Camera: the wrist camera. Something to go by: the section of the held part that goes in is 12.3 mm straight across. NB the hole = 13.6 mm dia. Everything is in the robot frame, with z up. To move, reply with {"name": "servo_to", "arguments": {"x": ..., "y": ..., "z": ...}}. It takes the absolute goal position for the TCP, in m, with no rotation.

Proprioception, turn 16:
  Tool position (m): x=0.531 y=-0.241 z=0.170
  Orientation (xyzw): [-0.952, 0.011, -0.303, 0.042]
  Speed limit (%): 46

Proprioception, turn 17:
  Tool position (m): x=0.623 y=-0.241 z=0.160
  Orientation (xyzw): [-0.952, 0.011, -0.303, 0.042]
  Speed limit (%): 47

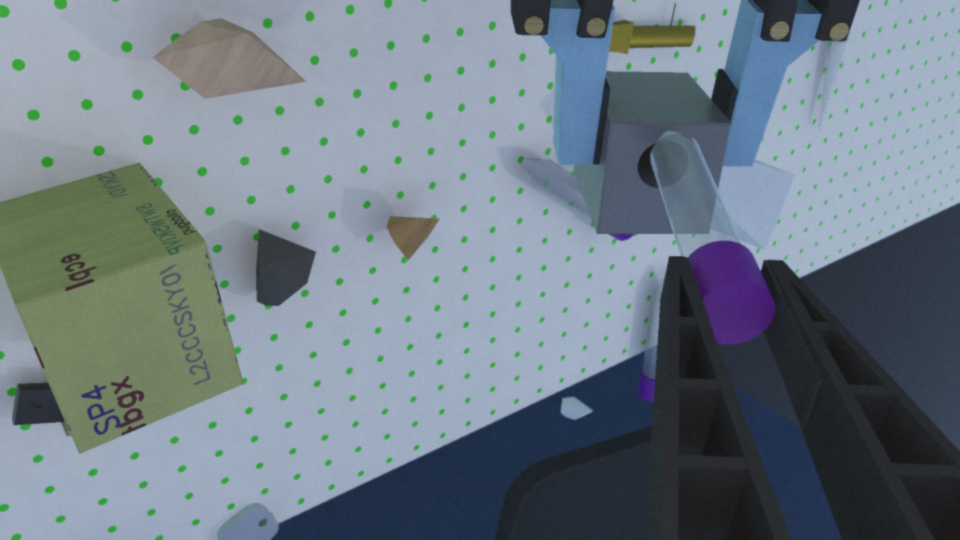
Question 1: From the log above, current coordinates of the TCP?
x=0.623 y=-0.241 z=0.160
